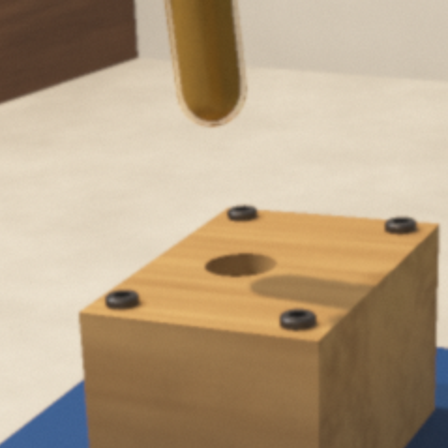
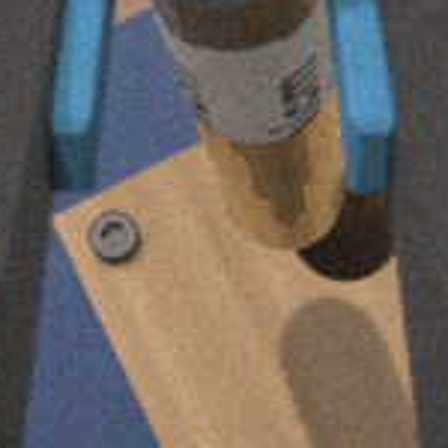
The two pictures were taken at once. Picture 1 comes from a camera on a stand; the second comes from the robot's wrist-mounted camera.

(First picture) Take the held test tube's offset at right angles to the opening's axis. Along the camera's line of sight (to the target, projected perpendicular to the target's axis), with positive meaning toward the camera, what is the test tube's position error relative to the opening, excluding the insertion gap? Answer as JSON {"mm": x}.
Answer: {"mm": 7.0}

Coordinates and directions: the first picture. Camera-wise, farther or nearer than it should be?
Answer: Nearer

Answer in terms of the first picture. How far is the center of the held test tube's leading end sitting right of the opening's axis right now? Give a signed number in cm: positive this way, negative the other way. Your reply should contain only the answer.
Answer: -0.34

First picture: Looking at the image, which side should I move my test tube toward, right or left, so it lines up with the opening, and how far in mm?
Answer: Right, 3.4 mm

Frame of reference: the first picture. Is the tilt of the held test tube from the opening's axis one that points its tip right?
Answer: yes

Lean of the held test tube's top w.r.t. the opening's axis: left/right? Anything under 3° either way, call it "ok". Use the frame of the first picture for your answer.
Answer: left
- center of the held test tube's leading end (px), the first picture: (215, 125)
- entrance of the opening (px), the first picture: (240, 264)
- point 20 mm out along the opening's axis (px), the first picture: (237, 153)
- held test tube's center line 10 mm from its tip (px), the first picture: (208, 64)
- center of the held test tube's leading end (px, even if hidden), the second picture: (286, 204)
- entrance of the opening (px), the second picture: (344, 226)
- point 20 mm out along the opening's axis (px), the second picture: (353, 185)
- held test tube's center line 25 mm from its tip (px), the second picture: (269, 126)
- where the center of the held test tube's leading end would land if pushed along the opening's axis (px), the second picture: (283, 256)
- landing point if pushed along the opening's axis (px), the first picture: (221, 279)
